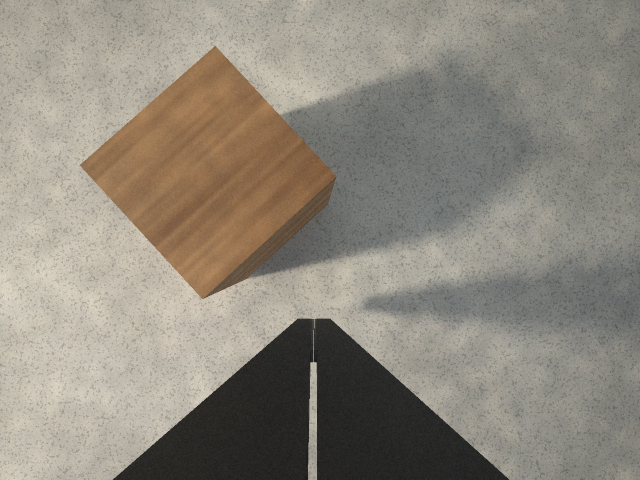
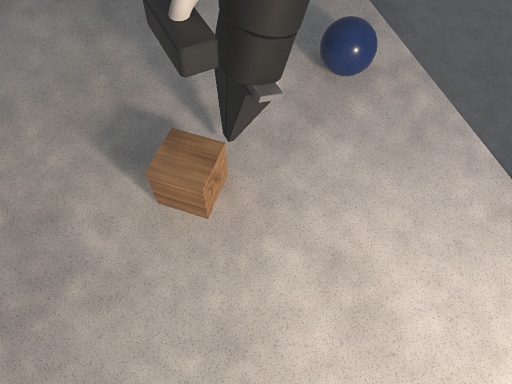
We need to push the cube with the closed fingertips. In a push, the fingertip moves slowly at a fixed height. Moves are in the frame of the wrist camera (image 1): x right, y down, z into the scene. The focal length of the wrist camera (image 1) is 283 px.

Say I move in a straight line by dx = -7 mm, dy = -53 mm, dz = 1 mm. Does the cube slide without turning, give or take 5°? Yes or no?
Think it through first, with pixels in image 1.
The push goes from [314, 323] to [297, 196].
In image 1, it goes mostly up.
The center of mass is at [234, 189]. Projected to the push's height, it's at [241, 194].
The push's line passes right of the center of mass.
Pushing up, right of the center of mass, turns it counterclockwise.
Answer: No

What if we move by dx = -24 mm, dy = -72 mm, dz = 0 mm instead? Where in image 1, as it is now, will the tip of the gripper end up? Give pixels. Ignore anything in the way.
[255, 149]

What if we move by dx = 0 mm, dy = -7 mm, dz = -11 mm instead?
[313, 314]

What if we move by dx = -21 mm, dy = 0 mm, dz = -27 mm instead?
[244, 348]

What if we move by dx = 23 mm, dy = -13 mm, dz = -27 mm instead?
[384, 307]

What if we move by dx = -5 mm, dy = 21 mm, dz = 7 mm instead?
[302, 366]
